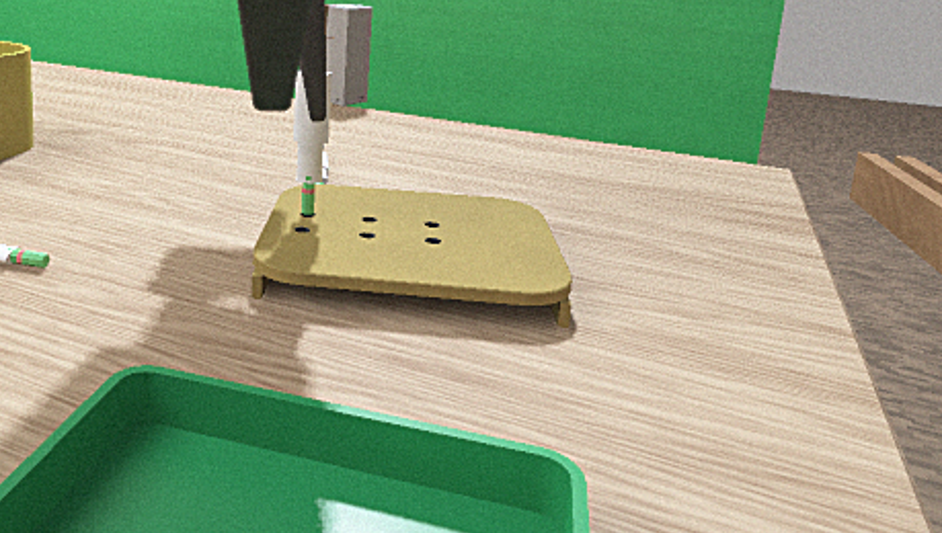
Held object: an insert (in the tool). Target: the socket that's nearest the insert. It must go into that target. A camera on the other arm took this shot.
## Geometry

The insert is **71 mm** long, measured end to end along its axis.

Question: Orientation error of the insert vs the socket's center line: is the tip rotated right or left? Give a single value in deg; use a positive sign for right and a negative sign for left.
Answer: 0
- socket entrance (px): (307, 214)
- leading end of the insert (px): (307, 212)
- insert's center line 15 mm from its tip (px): (309, 170)
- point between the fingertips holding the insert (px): (316, 115)
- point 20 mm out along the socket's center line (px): (310, 158)
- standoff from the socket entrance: 0.8 mm
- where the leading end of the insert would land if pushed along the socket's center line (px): (307, 214)
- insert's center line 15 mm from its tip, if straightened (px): (309, 170)
